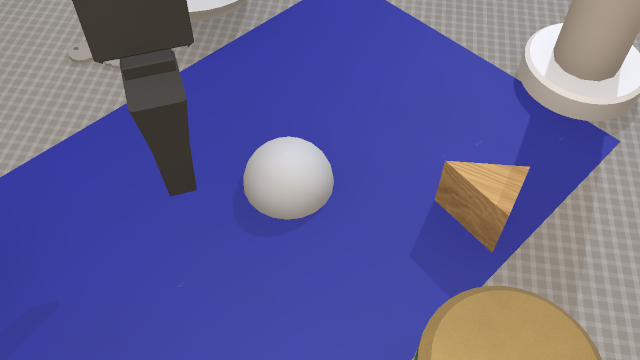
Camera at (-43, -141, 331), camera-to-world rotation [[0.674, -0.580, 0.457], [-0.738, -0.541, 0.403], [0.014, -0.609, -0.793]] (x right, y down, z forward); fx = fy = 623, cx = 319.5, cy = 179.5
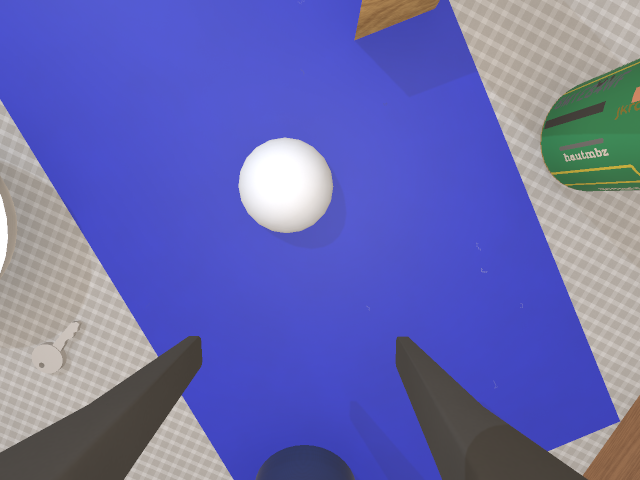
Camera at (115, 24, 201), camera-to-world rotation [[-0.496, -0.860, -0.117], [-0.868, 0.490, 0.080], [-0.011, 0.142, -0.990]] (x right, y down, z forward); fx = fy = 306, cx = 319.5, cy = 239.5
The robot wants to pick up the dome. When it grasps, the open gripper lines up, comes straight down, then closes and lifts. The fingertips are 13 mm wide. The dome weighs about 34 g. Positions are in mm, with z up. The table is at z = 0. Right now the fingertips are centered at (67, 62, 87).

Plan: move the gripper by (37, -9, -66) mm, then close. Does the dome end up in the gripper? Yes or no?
No

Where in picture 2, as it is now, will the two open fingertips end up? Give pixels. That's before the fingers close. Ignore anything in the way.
(224, 236) and (353, 236)

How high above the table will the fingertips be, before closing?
21 mm

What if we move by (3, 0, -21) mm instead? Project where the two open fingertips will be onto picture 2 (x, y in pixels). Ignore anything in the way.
(216, 322) and (382, 323)

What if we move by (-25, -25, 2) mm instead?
(285, 376) and (482, 376)
